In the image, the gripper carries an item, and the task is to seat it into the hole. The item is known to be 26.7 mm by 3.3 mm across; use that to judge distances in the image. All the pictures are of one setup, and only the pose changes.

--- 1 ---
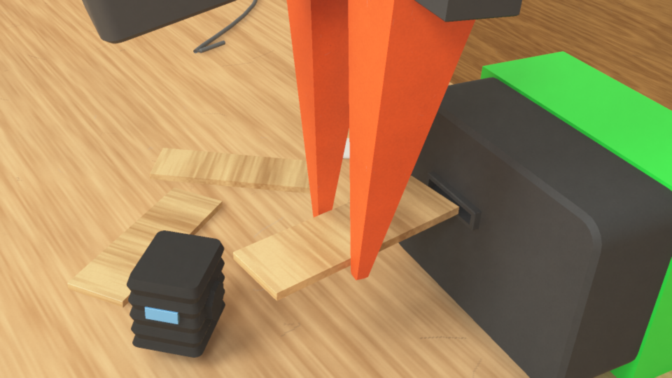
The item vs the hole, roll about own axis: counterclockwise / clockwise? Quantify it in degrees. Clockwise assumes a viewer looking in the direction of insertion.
0°
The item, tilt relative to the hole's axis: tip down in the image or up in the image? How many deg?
Up, 8°
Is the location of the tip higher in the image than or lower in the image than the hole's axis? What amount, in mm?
Higher, 4.0 mm
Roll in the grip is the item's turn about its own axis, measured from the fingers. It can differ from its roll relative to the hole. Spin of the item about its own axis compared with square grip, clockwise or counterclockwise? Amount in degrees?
Clockwise, 1°
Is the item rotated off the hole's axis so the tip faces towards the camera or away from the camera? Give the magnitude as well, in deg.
Away, 5°
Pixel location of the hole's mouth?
(448, 201)
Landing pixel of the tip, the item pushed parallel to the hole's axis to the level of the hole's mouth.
(440, 192)

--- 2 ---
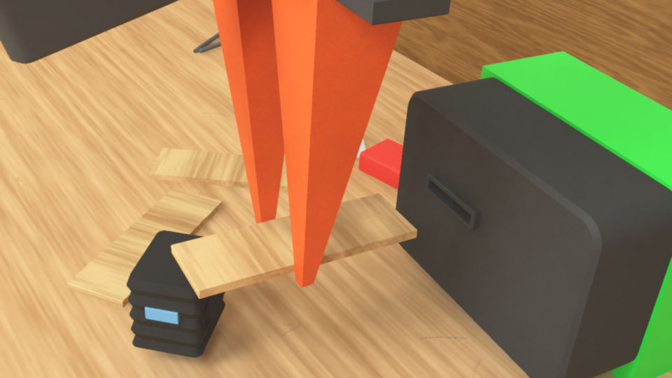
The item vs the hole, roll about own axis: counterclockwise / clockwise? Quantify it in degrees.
0°
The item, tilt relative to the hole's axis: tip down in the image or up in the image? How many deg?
0°
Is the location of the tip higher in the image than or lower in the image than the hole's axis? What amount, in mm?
0.0 mm
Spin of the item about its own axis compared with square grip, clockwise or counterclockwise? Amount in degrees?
0°
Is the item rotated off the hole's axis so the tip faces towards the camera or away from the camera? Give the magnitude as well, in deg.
0°
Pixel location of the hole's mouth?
(448, 201)
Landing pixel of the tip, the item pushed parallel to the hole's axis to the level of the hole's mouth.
(448, 201)

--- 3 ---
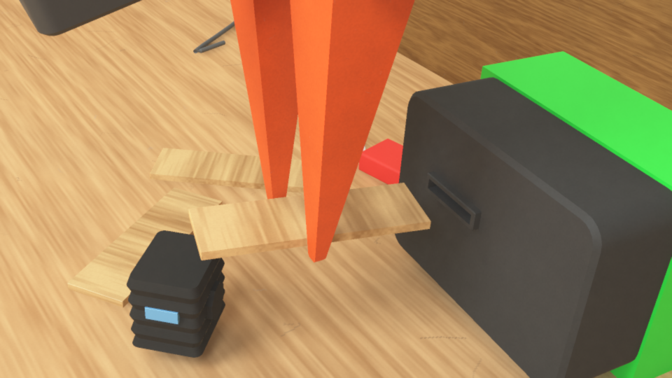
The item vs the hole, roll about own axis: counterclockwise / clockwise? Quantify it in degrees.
0°
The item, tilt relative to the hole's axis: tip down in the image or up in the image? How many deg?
Down, 7°
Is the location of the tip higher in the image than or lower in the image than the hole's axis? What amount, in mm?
Higher, 1.7 mm
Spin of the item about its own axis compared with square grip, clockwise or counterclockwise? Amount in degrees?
0°
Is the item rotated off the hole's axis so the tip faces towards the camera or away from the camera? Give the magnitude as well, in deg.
Towards, 9°
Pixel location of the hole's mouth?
(448, 201)
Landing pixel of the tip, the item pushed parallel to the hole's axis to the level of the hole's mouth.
(451, 195)

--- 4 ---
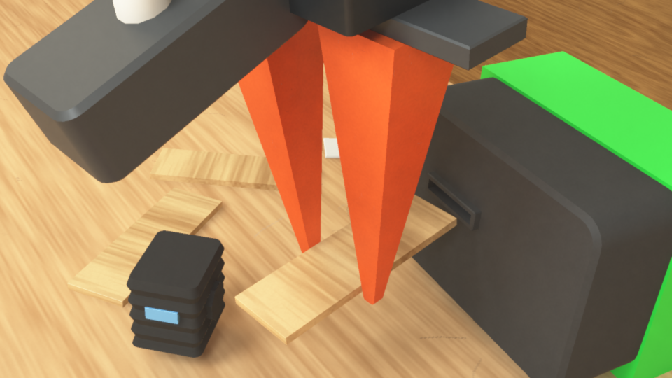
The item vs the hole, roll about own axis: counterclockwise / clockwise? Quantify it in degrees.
0°
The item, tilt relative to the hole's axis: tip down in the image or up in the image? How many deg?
Up, 15°
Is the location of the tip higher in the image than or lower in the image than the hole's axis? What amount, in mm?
Lower, 0.1 mm
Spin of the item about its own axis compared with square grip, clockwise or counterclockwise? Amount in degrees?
0°
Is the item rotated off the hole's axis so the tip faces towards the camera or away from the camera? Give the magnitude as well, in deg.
Away, 6°
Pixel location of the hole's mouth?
(448, 201)
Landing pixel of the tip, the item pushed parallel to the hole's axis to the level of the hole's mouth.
(448, 201)

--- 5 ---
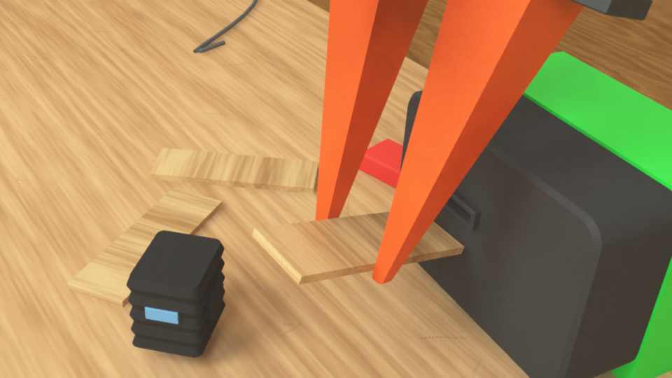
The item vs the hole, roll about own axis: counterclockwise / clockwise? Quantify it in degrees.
Clockwise, 5°
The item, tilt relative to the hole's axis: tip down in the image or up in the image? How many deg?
Down, 5°
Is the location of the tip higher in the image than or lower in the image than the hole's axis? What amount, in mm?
Lower, 10.0 mm
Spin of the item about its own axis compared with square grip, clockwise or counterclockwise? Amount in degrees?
Clockwise, 5°
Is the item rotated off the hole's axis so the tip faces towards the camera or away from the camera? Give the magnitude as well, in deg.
Away, 19°
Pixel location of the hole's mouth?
(448, 201)
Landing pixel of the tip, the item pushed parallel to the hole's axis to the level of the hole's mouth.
(445, 228)

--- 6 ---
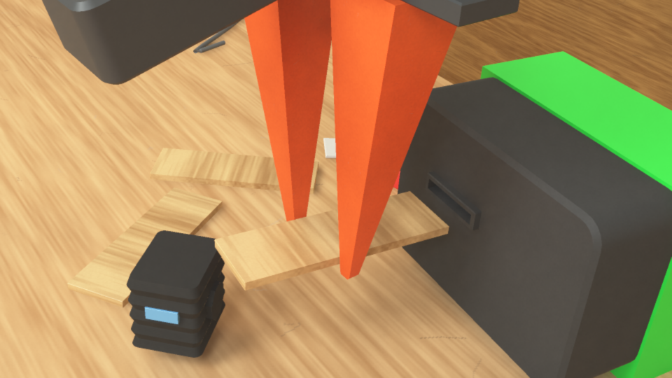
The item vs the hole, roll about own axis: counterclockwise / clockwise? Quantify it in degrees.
0°
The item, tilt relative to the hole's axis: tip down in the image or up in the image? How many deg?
0°
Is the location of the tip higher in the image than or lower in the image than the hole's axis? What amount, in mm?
Lower, 2.0 mm
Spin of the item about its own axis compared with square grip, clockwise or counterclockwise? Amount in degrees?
0°
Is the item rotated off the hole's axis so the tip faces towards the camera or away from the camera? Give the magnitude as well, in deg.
Away, 1°
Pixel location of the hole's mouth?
(448, 201)
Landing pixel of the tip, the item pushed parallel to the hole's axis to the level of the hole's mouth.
(442, 207)

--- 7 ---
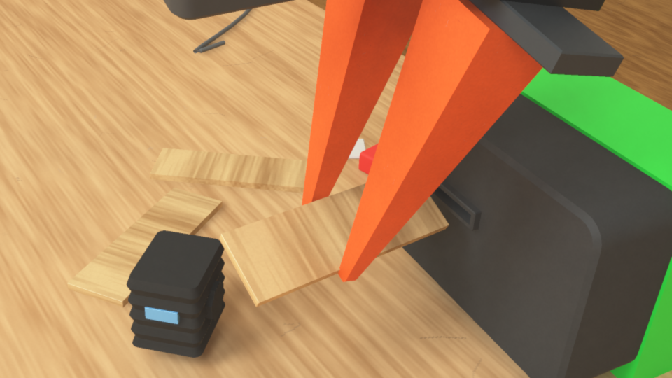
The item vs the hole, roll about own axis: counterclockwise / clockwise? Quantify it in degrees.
Clockwise, 28°
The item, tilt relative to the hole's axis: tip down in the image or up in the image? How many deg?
Up, 5°
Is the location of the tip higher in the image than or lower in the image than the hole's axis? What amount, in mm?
Higher, 3.2 mm
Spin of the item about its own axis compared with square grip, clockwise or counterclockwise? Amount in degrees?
Clockwise, 19°
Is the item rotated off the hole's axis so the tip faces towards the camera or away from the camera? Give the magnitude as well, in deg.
Away, 6°
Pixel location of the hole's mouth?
(448, 201)
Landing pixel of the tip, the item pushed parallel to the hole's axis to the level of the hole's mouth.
(449, 192)

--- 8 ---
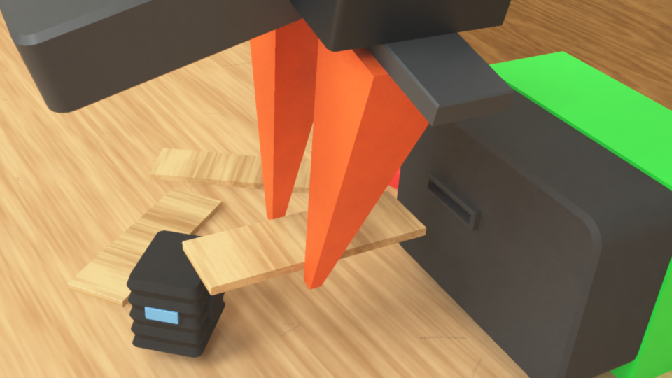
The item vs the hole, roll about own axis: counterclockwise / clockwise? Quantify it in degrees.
Clockwise, 1°
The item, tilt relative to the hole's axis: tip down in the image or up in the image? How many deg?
0°
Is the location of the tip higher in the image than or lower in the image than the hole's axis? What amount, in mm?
Higher, 0.1 mm
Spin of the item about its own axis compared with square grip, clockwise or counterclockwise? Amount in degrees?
Counterclockwise, 12°
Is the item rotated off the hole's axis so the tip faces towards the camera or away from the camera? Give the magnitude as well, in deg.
0°
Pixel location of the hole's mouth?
(448, 201)
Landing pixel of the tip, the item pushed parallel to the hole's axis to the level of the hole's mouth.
(448, 200)
